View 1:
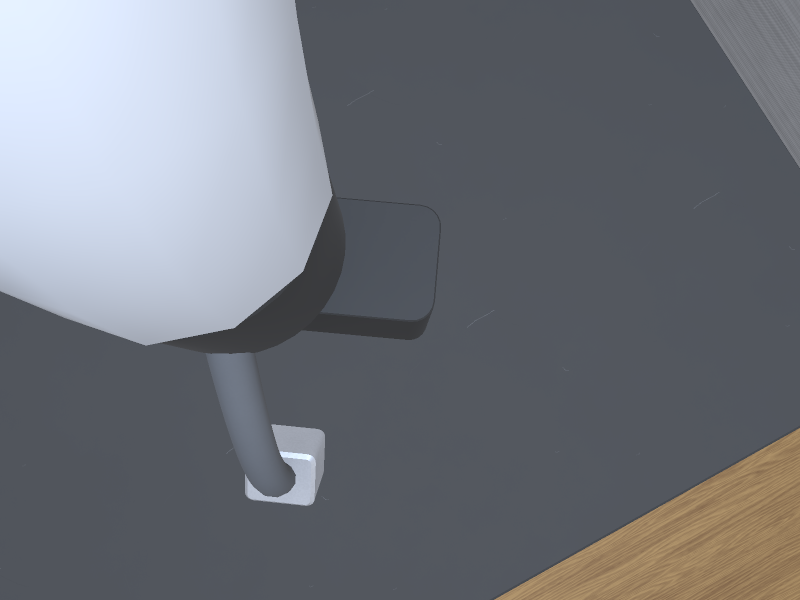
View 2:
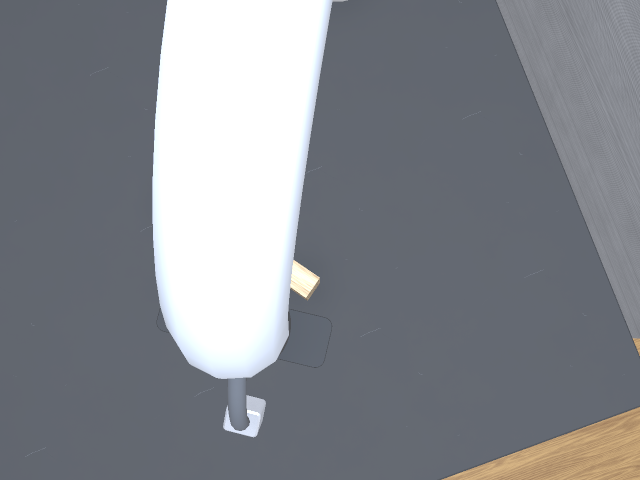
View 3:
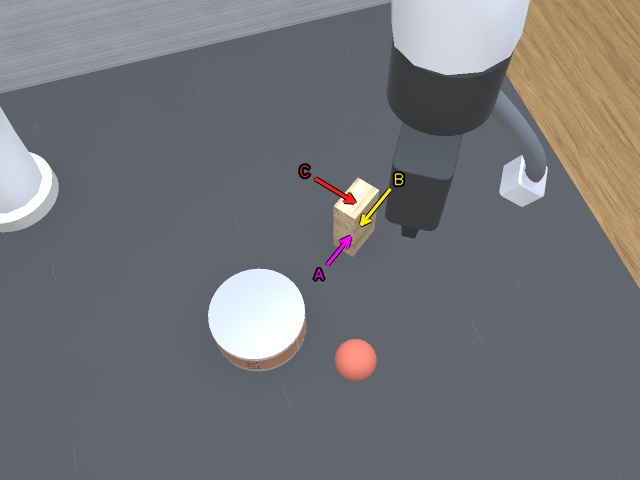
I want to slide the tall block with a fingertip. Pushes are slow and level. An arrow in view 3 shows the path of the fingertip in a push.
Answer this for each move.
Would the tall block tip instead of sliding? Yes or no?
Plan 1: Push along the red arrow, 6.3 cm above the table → Yes
